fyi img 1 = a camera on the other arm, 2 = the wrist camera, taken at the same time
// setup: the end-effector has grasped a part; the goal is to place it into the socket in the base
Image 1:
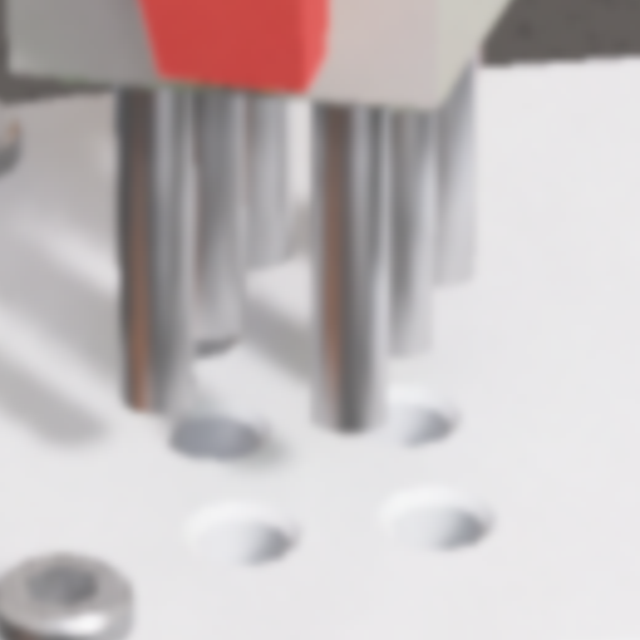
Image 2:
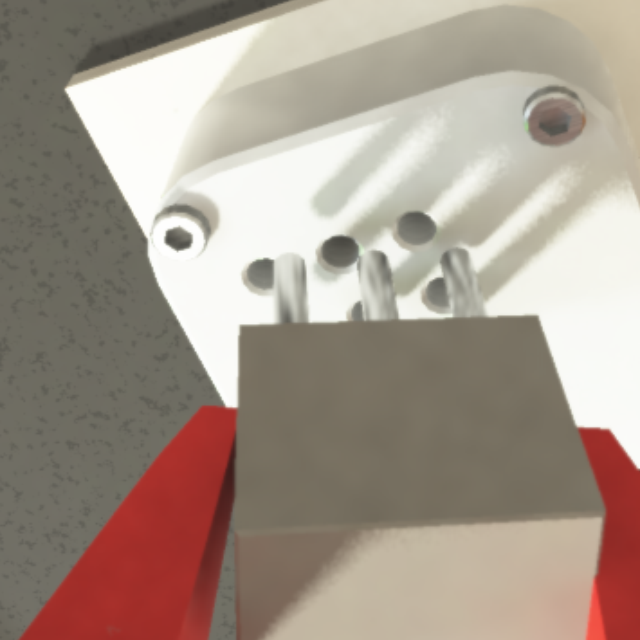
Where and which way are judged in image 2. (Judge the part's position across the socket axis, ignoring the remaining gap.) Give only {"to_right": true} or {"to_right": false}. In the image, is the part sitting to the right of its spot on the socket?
{"to_right": true}
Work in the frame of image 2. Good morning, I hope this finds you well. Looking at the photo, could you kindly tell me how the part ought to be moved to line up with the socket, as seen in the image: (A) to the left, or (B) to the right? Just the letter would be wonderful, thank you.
A
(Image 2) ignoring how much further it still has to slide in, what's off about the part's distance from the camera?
it's too close
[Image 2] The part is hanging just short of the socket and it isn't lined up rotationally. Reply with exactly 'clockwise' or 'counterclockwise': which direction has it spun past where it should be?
clockwise
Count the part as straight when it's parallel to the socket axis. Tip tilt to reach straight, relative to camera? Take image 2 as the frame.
3° toward the camera.
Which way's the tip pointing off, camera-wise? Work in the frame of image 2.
Away from the camera.
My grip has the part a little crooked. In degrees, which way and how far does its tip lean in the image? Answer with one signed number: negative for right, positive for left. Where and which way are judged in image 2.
8°
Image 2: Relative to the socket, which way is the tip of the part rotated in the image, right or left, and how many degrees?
Left, 8 degrees
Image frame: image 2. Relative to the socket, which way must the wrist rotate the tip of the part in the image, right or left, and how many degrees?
Right, 8 degrees
